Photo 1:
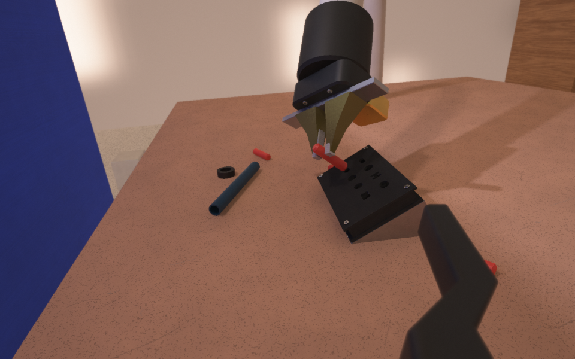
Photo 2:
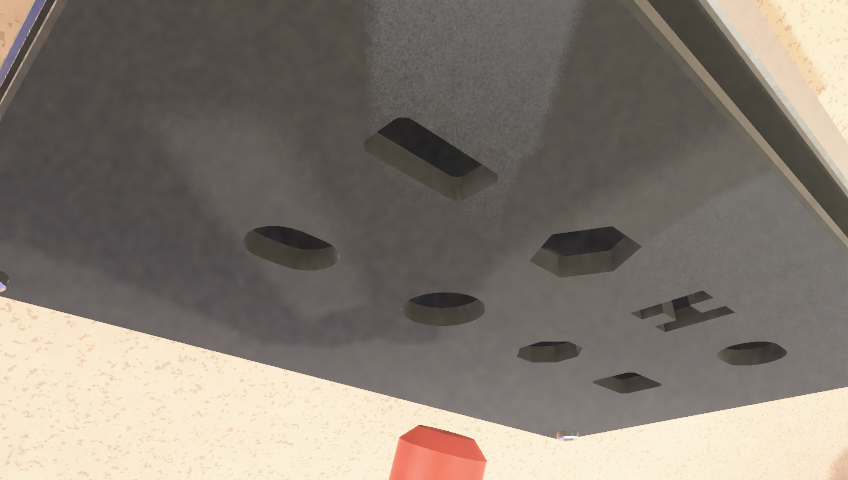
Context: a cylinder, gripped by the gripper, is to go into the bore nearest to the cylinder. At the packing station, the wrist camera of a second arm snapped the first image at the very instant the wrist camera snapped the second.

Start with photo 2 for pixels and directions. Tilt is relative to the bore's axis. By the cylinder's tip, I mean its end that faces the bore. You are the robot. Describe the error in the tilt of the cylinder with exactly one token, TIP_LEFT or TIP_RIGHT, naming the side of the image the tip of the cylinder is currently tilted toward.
TIP_RIGHT
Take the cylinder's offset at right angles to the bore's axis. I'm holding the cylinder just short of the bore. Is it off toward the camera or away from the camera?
It's off away from the camera.
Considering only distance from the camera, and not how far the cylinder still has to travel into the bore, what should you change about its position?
Move it closer to the camera
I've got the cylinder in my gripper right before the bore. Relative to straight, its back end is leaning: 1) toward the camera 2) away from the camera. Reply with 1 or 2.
2
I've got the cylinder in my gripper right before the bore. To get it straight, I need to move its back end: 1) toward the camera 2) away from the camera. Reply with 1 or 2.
1
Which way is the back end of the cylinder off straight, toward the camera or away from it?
Away from the camera, by 16°.
